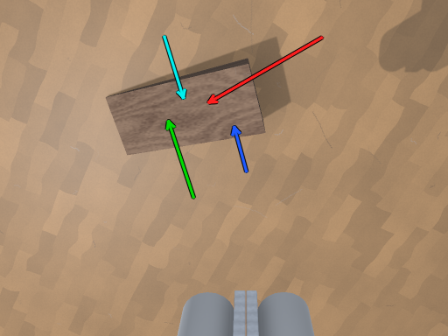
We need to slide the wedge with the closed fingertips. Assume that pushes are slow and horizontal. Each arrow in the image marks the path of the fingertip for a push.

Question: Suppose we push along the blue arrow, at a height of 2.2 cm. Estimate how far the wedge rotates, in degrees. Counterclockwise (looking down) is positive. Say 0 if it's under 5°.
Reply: 13

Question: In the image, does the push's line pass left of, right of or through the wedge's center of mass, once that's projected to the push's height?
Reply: Right of it

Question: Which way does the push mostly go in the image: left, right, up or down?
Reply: up

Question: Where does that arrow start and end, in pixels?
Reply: From [246, 171] to [234, 127]
